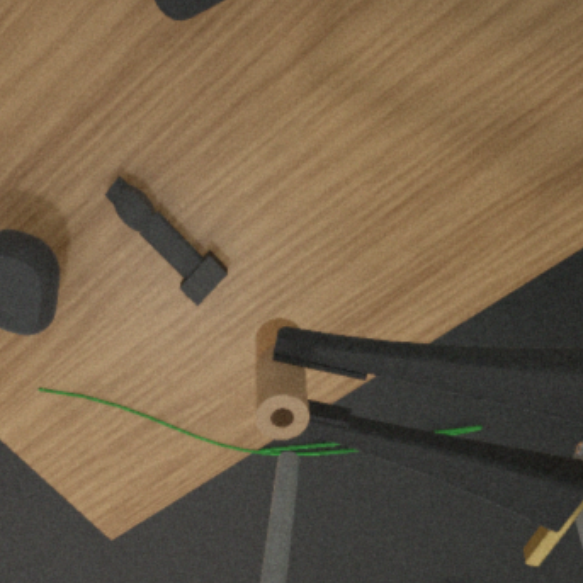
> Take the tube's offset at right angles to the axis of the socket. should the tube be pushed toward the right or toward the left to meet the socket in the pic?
toward the left

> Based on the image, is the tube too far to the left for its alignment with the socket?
No

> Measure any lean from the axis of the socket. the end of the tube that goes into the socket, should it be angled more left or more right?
left

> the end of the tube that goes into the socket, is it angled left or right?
right

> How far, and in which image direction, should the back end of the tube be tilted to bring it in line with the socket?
6.8° to the right

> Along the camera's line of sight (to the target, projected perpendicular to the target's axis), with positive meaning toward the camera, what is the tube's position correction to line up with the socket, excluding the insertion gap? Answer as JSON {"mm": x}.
{"mm": -4}

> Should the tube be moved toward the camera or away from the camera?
away from the camera
